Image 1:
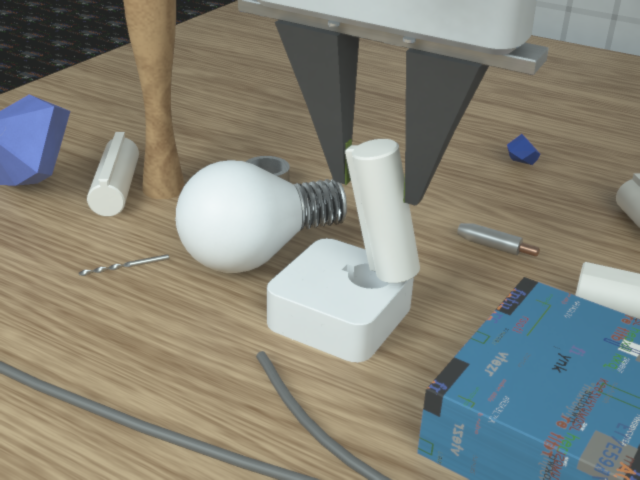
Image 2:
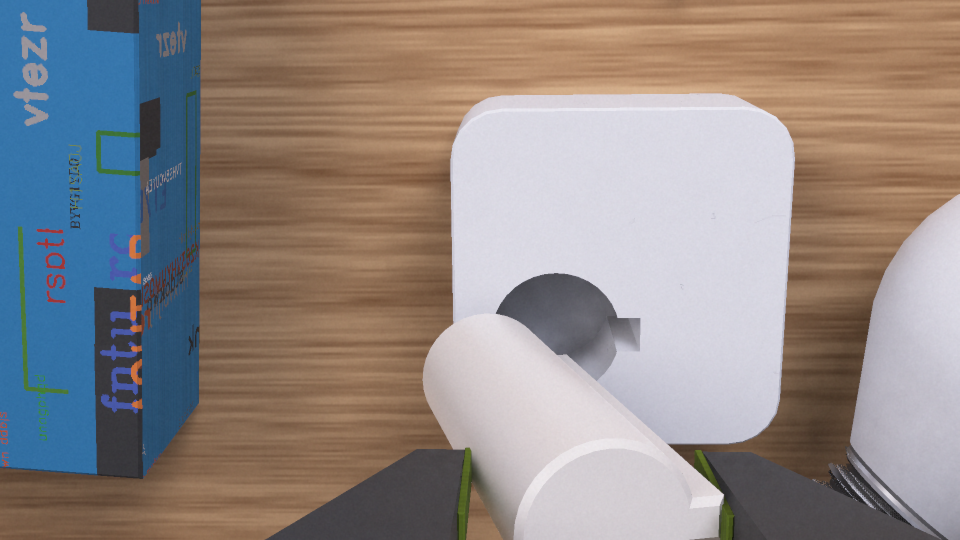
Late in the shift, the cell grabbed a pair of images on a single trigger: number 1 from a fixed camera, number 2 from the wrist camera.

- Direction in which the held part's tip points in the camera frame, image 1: [0.20, 0.86, 0.47]
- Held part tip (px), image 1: (398, 272)
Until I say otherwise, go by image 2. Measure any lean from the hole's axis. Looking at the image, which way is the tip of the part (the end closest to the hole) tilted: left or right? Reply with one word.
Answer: left
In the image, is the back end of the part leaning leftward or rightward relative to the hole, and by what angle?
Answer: Rightward, 13.6°
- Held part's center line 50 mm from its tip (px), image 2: (567, 480)
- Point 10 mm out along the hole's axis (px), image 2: (558, 354)
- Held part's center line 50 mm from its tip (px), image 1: (380, 180)
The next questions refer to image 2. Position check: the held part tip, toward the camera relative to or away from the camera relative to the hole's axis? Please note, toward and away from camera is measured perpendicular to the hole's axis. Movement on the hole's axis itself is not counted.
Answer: Away
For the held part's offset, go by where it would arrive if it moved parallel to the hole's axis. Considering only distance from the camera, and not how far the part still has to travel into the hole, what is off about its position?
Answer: It is too far from the camera
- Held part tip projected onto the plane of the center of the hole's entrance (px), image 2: (484, 367)
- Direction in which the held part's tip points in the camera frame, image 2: [-0.21, -0.18, 0.96]
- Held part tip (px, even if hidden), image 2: (484, 374)
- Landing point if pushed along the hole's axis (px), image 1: (397, 277)
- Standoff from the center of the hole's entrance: 3.4 mm
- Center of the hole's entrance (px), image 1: (370, 275)
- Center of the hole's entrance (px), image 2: (555, 335)
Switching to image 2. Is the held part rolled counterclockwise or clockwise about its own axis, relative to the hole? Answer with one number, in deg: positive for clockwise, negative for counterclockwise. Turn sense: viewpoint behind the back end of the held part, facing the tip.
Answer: 0.5
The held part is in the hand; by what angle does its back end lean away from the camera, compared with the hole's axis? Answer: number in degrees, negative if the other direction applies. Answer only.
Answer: -3.7
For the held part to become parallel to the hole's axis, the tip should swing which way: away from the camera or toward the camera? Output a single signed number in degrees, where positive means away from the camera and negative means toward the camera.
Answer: -3.7
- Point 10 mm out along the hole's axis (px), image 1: (371, 258)
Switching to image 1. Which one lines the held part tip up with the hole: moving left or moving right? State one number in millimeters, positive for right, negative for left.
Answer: -13.5
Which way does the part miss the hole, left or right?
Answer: right
